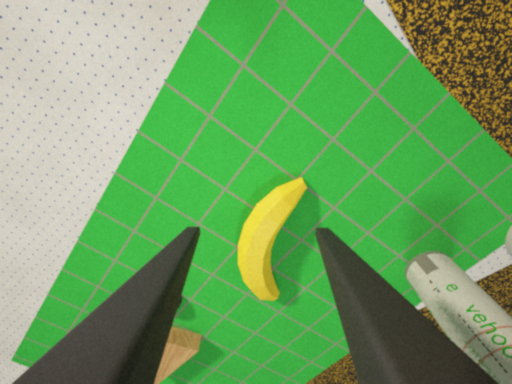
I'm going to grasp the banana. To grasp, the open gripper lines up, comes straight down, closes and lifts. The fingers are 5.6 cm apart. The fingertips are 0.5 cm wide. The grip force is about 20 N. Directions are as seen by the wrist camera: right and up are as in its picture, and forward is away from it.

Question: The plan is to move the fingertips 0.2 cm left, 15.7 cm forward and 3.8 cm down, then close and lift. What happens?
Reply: It's held firmly, and lifts cleanly.

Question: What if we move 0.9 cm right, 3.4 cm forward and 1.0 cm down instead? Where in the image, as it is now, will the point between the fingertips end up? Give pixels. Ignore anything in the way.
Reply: [271, 237]

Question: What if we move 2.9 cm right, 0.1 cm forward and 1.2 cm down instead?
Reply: [316, 254]

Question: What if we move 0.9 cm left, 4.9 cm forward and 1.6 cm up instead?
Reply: [244, 195]

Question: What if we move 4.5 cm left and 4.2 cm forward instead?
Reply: [188, 220]

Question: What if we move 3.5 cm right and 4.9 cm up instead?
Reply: [329, 130]

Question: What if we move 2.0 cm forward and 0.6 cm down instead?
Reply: [257, 236]

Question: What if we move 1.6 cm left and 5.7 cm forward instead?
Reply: [234, 218]

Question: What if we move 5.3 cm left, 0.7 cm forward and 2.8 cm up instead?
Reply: [154, 174]
